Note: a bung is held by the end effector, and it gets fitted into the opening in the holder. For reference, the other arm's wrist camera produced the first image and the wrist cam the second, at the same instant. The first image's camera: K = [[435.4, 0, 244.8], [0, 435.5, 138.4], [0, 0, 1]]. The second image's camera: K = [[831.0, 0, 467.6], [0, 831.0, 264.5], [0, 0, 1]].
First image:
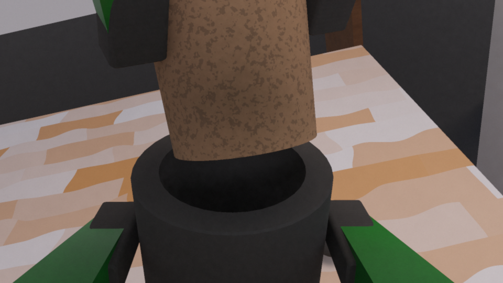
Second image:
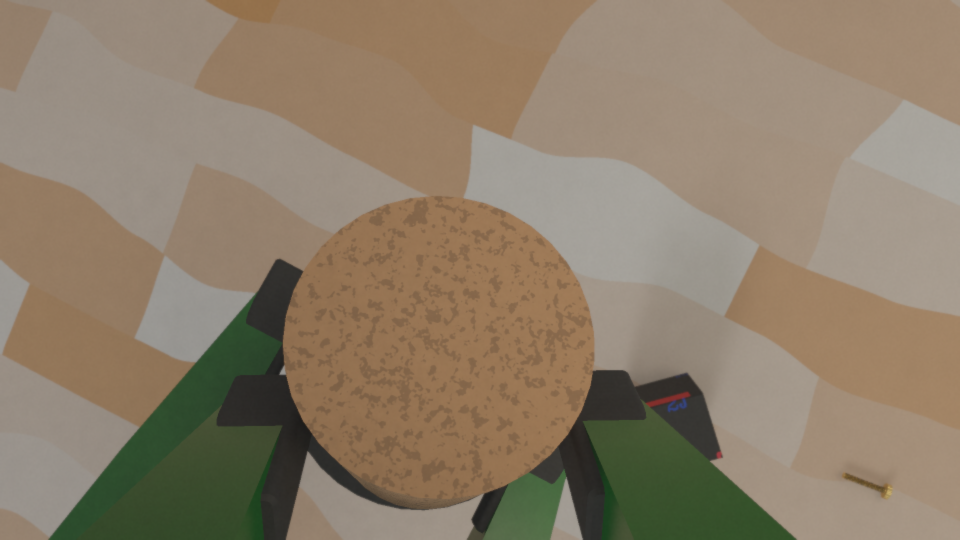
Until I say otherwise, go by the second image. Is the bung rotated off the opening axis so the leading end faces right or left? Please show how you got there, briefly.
Leading end at [426, 410]
30 mm back along its center line: [435, 366]
If it were straight, that would be at [424, 467]
The difference has a component of 11.0 px right
At about 8.4 px/mm, that's 11.0 / 8.4 = 1.3 mm
Its rear end leans asin(1.3 / 30) = 2° that way, so its leading end points left
Answer: left
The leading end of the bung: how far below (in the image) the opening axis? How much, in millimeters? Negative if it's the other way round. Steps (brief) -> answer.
Leading end at [426, 410], opening at [420, 379]
Gap along the axis ≈ 7.1 mm
Pushed straight in, it lands at [426, 401]
Its miss has a component of 21.7 px down in the image
Scale that way ≈ 6.1 px/mm
Offset = 21.7 / 6.1 = 3.6 mm
Answer: 3.6
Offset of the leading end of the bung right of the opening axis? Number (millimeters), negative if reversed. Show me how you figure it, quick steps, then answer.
Leading end at [426, 410], opening at [420, 379]
Gap along the axis ≈ 7.1 mm
Pushed straight in, it lands at [426, 401]
Its miss has a component of 6.5 px right
Scale that way ≈ 6.16 px/mm
Offset = 6.5 / 6.16 = 1.1 mm
Answer: 1.1
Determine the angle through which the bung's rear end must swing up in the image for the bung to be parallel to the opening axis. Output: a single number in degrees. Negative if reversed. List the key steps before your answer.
Leading end at [426, 410]
30 mm back along its center line: [435, 366]
If it were straight, that would be at [424, 467]
The difference has a component of 96.7 px up in the image
At about 8.31 px/mm, that's 96.7 / 8.31 = 11.6 mm
Its rear end leans asin(11.6 / 30) = 23° that way, so its leading end points down in the image
Answer: -23
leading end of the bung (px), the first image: [245, 143]
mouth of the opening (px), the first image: [232, 166]
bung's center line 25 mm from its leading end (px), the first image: [226, 19]
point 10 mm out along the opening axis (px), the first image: [232, 125]
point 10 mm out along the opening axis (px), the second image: [419, 391]
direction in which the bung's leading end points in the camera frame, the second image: [-0.08, 0.34, 0.94]
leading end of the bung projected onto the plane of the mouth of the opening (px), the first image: [245, 172]
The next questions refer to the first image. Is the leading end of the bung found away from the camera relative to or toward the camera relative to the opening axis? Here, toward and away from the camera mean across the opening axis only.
toward
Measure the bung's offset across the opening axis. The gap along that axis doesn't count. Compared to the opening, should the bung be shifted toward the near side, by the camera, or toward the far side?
Toward the far side, 2.6 mm.
